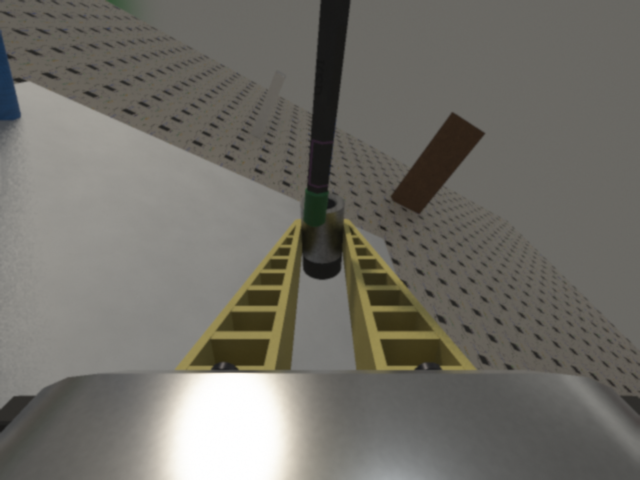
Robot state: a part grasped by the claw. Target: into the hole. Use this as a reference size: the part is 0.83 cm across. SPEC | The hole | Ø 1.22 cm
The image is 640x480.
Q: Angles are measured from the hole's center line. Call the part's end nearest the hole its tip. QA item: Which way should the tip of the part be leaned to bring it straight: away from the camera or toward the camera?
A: The tip should be leaned 2° toward the camera.

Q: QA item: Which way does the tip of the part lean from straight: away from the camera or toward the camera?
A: The tip leans 2° away from the camera.

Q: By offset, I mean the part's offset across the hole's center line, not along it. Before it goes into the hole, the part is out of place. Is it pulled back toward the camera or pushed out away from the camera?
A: Pulled back

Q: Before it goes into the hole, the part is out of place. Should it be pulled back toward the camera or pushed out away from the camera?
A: Pushed out

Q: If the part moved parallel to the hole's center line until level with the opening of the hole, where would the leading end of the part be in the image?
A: (314, 232)

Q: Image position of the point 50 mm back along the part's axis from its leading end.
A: (328, 70)

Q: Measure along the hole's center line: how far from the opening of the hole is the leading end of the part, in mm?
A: 4.6 mm

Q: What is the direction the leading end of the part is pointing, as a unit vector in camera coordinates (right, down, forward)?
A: [-0.09, 0.80, 0.60]

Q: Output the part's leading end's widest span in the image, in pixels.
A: 17 px

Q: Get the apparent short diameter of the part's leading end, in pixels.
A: 9 px

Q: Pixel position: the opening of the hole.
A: (322, 202)

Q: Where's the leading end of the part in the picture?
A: (314, 222)

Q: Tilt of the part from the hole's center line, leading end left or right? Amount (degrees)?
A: Left, 5°

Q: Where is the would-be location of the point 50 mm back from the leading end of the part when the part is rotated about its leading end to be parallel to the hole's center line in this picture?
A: (312, 68)

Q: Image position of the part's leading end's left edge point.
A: (305, 221)
